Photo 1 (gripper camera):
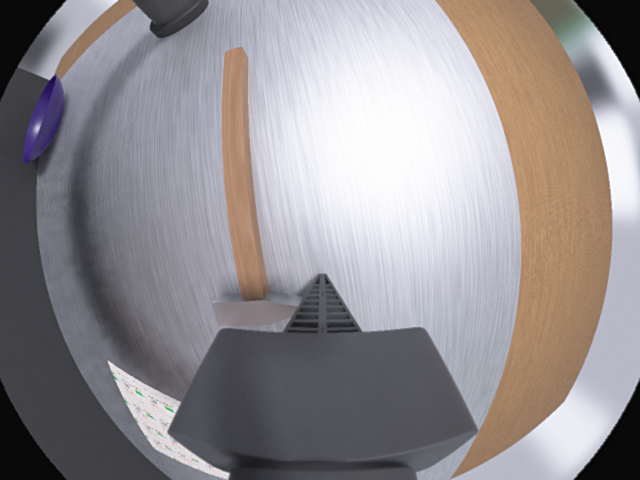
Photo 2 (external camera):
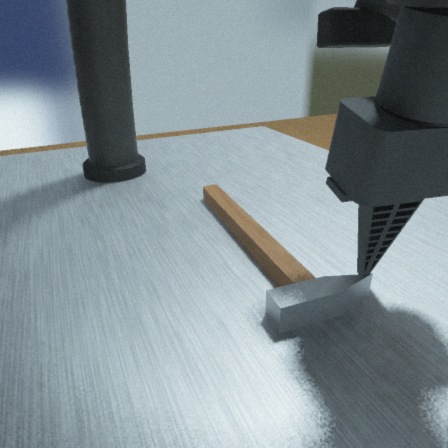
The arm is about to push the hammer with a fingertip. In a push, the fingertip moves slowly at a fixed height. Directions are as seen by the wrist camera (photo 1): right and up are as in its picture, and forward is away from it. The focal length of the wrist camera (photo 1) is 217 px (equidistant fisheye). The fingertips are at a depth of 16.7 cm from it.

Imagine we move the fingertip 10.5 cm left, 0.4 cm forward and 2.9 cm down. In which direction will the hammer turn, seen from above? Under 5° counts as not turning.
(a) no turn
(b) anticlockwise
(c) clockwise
c
